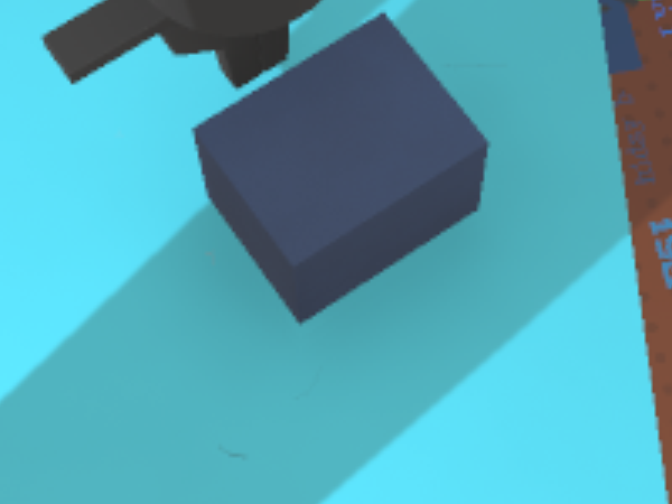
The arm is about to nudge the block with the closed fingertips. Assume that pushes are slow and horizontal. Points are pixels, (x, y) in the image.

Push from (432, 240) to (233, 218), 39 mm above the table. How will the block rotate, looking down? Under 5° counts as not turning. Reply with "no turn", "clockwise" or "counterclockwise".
clockwise
